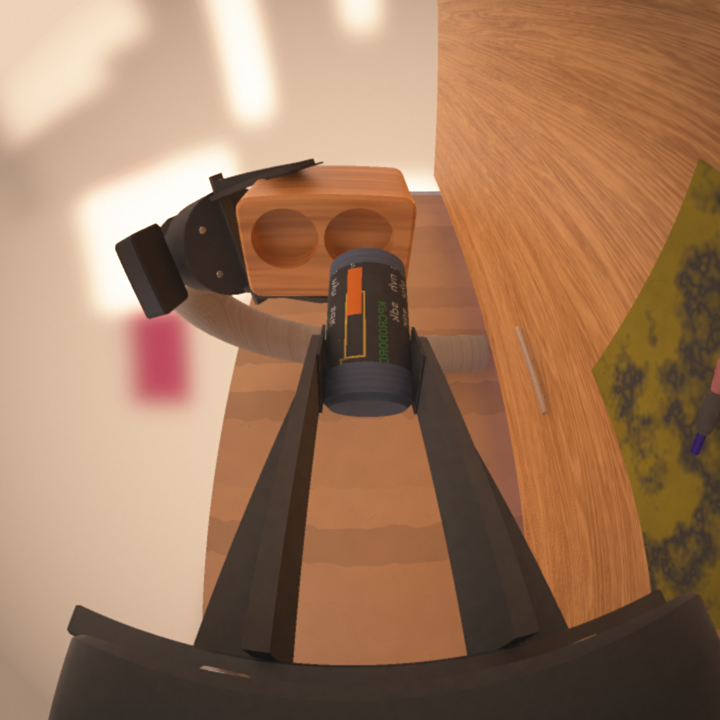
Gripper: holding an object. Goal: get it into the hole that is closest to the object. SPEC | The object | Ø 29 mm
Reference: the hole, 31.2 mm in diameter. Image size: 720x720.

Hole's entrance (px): (359, 240)
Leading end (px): (367, 267)
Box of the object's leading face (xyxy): [335, 247, 399, 285]
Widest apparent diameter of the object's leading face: 64 px
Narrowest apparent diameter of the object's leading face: 38 px
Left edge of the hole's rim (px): (324, 241)
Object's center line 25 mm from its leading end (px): (367, 324)
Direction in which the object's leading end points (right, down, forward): [0.01, -0.94, 0.34]
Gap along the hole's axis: 23.0 mm
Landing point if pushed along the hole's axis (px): (366, 240)
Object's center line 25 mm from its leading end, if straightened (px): (368, 307)
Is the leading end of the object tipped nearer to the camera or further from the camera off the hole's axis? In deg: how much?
21° nearer
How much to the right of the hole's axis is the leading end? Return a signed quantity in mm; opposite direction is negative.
3.3
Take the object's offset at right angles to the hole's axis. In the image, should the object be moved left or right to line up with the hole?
Left
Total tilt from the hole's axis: 21°
